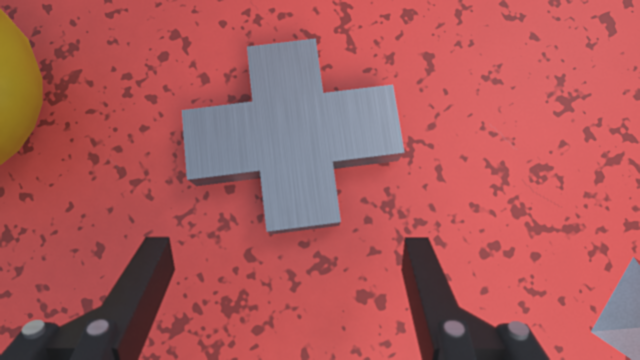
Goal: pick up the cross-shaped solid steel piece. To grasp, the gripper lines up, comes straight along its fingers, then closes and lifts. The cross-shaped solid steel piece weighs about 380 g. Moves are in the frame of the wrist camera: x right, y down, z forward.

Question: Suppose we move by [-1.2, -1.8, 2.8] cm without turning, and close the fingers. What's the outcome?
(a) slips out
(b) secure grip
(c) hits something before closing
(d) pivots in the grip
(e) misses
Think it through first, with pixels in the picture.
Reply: Open fingertips: [162, 194] and [357, 195]
Their height above the table: 1.1 cm
Way in: clear.
The fingers overlap it by 1.0 cm from their tips.
Width at the pads: 2.7 cm
Once gripped, the pads press on it head-on.
Weight: about 380 g
Center of mass: [293, 136]
The pads can hold that.
Answer: b

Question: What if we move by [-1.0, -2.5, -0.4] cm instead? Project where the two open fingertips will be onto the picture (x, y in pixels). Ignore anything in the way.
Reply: [137, 174] and [374, 175]

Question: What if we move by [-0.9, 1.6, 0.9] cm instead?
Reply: [153, 297] and [371, 298]

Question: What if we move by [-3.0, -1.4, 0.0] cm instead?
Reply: [78, 210] and [308, 211]

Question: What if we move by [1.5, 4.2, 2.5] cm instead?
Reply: [234, 358] and [431, 358]

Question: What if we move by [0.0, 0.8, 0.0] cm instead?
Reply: [172, 278] and [402, 278]

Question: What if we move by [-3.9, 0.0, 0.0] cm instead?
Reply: [50, 253] and [280, 254]

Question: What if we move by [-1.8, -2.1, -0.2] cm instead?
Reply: [112, 189] and [345, 189]

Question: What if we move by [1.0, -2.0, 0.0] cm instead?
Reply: [204, 189] and [434, 190]
